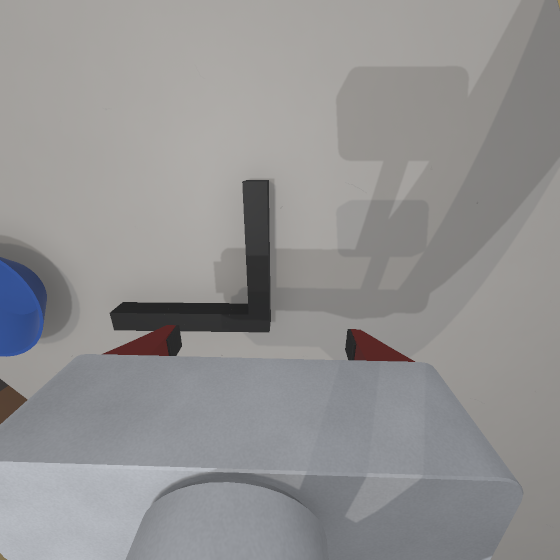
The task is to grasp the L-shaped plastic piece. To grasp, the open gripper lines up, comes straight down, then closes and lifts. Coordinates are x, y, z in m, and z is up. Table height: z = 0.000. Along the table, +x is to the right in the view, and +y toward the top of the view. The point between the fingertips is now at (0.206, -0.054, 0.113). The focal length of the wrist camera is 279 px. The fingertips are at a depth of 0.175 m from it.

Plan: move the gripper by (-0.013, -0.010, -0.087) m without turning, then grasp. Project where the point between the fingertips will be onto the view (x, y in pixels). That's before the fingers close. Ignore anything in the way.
(257, 293)

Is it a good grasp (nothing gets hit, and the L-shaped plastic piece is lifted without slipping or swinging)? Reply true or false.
false

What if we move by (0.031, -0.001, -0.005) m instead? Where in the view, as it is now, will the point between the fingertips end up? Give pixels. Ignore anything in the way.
(311, 334)

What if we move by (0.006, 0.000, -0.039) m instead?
(274, 308)

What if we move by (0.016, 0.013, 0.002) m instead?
(289, 320)

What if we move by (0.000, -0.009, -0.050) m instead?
(268, 311)

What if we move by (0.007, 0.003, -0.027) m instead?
(275, 312)

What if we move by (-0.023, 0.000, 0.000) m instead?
(227, 337)

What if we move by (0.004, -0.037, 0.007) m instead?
(269, 391)

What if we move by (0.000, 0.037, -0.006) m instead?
(262, 279)
